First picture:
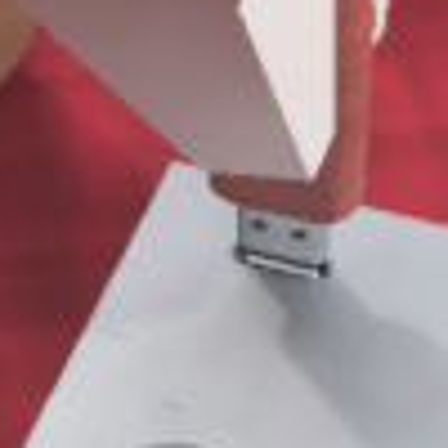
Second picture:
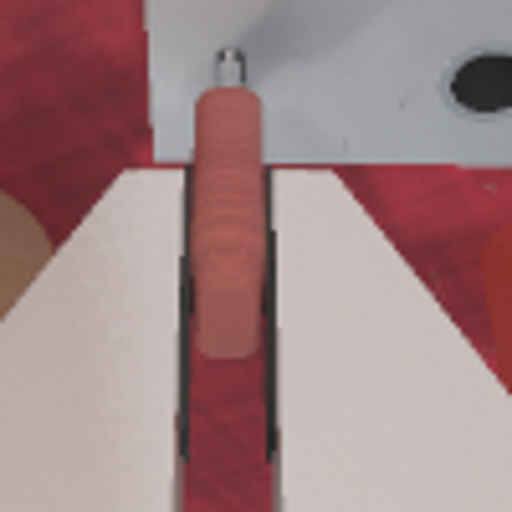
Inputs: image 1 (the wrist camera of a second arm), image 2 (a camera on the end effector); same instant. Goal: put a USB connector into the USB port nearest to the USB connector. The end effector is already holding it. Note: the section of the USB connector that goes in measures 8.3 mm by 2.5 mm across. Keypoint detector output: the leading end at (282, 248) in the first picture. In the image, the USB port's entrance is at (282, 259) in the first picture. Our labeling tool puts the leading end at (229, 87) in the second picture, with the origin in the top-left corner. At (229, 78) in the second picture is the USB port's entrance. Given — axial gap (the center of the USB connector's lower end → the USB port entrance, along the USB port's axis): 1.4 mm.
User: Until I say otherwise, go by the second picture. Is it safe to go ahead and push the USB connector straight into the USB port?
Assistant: Yes. It's lined up and straight, so guide it straight in.
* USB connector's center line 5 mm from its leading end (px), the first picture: (284, 206)
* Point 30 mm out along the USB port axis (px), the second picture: (227, 286)
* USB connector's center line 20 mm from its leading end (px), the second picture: (228, 219)
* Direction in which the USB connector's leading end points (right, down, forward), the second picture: [-0.01, -0.76, 0.65]
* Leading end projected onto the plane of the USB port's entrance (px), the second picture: (229, 78)
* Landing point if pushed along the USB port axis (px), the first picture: (282, 259)

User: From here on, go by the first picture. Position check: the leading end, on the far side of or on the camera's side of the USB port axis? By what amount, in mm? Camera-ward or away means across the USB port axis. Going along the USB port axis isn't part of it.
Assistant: 0.0 mm
